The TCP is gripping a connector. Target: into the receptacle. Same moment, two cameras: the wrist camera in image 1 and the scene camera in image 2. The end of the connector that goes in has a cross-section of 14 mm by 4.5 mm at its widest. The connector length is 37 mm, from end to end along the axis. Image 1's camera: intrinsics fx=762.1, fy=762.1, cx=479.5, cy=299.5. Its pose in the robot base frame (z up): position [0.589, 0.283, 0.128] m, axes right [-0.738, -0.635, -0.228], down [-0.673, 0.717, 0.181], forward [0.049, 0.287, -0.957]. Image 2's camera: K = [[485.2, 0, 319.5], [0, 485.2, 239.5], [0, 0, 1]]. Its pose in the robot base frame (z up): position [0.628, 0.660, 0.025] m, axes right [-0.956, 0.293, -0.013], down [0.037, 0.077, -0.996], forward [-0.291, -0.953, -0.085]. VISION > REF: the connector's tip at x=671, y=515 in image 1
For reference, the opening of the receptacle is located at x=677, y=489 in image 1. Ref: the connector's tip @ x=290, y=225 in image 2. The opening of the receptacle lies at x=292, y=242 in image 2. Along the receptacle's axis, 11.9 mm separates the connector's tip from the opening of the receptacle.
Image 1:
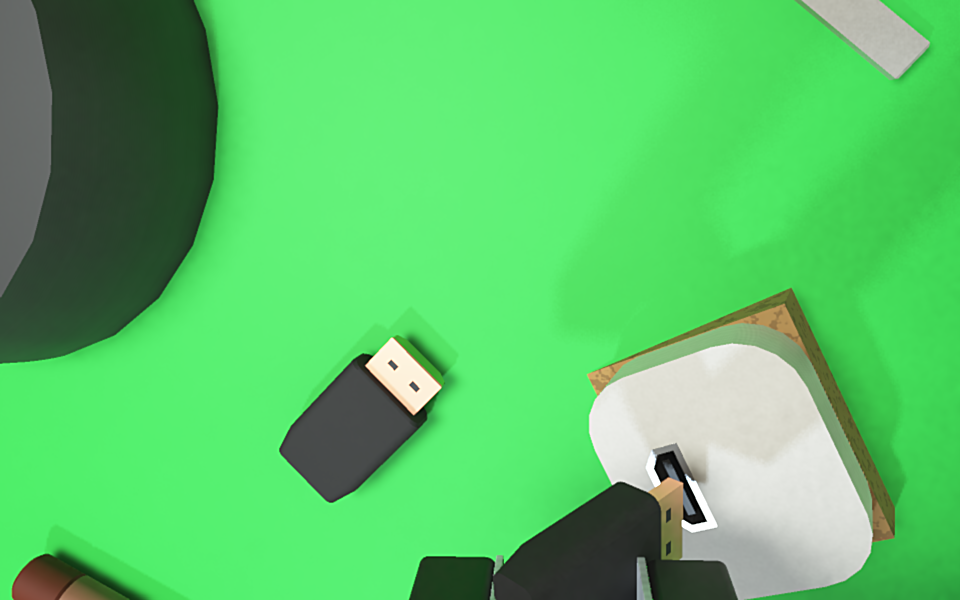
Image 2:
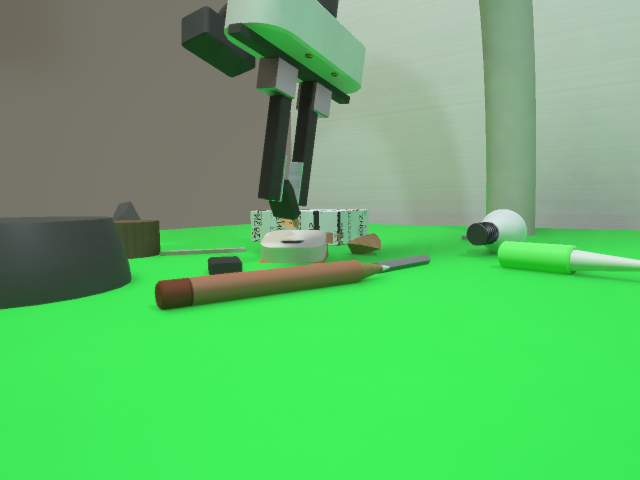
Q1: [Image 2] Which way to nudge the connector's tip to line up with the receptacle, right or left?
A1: Right

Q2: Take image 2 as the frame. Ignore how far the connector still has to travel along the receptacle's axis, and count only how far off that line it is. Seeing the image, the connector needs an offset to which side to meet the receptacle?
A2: The right

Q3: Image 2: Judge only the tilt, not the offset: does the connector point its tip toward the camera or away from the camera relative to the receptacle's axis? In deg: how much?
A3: Away, 19 degrees

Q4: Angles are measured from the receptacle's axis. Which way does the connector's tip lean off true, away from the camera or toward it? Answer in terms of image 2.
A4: Away

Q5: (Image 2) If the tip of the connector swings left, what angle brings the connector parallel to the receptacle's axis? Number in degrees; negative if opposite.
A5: +11

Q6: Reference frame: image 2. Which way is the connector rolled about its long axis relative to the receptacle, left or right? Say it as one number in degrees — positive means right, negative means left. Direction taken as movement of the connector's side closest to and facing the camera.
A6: -26

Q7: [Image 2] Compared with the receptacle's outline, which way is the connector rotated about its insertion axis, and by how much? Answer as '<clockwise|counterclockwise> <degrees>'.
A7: clockwise 26

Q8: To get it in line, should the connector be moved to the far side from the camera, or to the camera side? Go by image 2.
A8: To the camera side, 2 mm.

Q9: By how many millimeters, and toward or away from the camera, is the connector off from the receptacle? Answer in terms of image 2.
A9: 2 mm away from the camera.

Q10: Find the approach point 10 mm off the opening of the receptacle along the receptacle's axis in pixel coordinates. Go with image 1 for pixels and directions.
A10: x=665, y=518

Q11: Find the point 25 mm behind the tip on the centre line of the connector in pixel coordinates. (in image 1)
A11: x=572, y=589

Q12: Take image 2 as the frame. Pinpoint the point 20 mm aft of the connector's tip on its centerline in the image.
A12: x=283, y=202

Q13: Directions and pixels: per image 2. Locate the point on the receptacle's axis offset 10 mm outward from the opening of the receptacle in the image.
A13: x=291, y=228

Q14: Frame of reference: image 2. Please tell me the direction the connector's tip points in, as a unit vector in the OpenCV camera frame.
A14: [0.20, 0.76, 0.61]

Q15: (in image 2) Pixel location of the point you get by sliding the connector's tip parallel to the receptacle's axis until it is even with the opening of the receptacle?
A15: x=290, y=241

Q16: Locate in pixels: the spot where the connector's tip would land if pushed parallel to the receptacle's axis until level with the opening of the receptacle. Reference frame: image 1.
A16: x=686, y=480

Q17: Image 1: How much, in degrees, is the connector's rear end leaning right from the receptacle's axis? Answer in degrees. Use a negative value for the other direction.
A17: -20

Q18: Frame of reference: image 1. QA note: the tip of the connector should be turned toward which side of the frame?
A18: Left

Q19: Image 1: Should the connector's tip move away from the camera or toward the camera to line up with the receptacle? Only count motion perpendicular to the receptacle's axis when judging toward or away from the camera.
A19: Away

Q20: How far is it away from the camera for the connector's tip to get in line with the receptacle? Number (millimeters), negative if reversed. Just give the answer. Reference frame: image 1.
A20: +2

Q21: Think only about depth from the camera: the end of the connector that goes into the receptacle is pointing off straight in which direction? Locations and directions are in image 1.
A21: Toward the camera

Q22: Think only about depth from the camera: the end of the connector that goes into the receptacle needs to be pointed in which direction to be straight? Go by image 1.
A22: Away from the camera
